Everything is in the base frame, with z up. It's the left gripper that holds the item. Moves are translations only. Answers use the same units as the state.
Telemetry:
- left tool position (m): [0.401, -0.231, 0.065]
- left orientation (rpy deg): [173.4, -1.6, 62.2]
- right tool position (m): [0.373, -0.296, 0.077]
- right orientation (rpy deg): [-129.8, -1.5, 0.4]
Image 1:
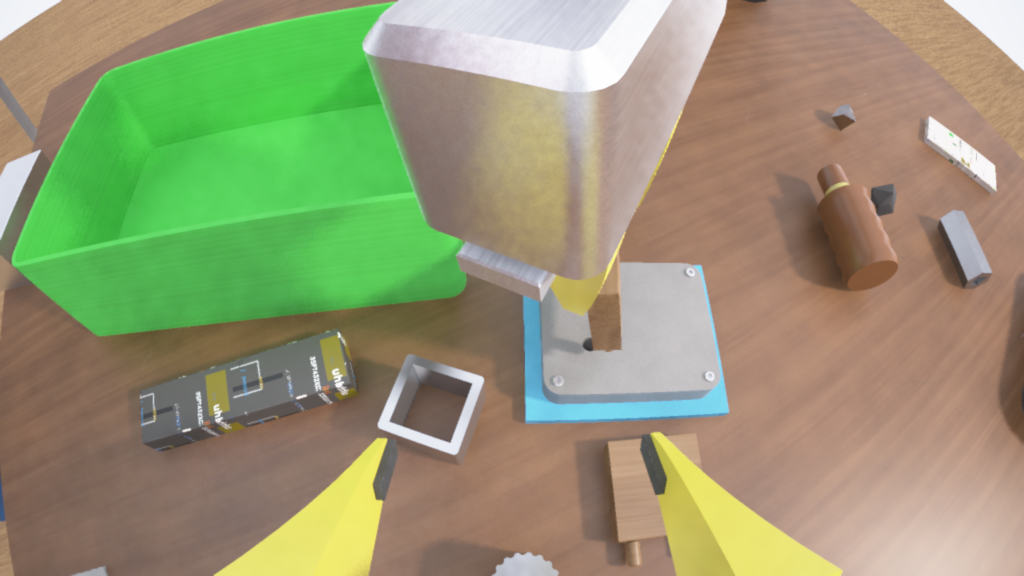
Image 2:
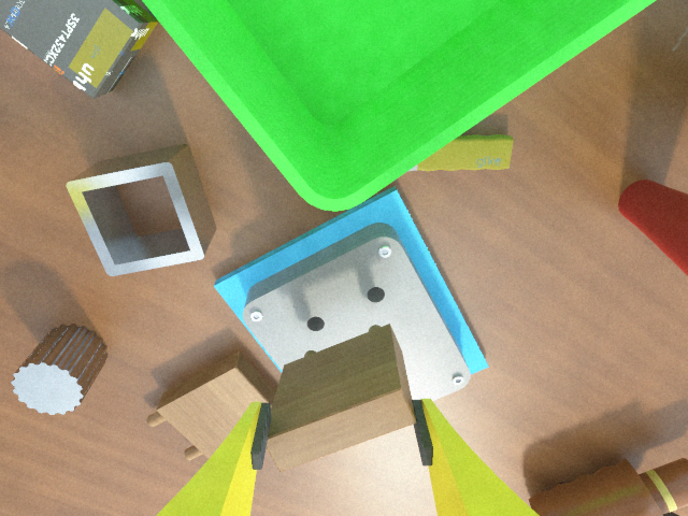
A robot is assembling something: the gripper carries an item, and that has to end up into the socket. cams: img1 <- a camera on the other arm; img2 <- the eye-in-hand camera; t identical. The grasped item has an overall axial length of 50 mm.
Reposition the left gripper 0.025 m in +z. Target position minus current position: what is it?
[0.000, 0.000, 0.025]

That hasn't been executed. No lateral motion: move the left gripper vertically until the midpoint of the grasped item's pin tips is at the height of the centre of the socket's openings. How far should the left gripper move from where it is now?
[0.000, 0.000, -0.008]
